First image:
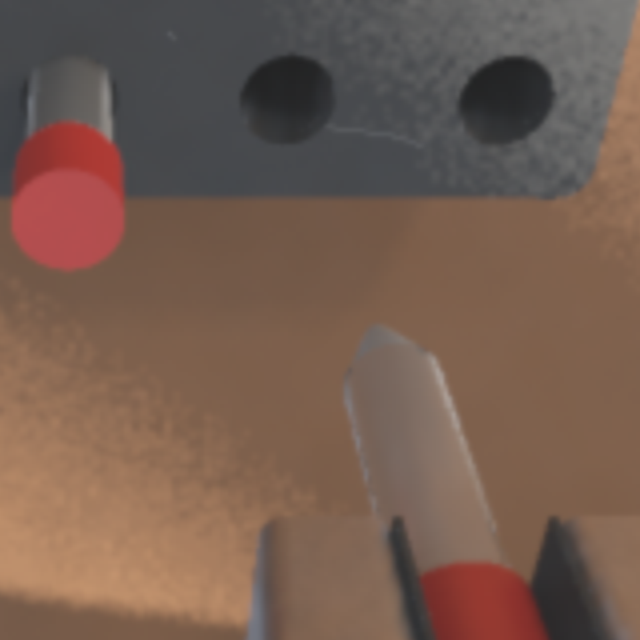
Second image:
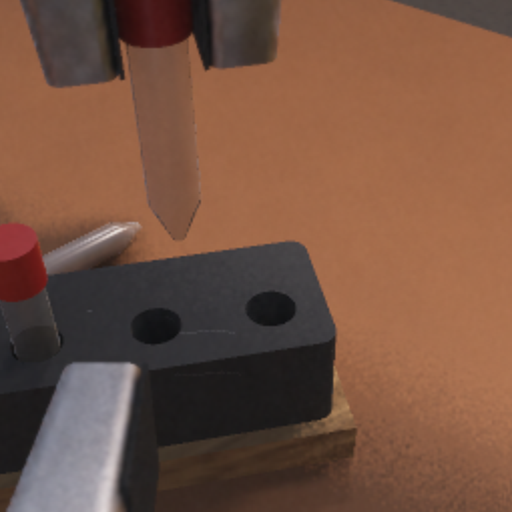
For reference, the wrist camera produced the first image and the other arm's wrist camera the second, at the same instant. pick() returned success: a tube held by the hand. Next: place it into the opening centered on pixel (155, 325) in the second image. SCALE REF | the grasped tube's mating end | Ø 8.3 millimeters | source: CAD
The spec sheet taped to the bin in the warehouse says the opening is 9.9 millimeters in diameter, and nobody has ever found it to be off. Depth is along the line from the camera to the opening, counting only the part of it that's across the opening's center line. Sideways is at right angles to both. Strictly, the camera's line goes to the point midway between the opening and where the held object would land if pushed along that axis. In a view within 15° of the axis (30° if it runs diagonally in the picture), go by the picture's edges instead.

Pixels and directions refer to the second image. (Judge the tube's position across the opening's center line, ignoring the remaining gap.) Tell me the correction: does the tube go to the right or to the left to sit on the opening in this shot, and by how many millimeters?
To the left, 5.9 millimeters
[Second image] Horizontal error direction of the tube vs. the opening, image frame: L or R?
R
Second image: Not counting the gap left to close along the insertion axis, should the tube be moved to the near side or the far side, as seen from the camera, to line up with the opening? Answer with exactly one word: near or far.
far
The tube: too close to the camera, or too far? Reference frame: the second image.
Too close
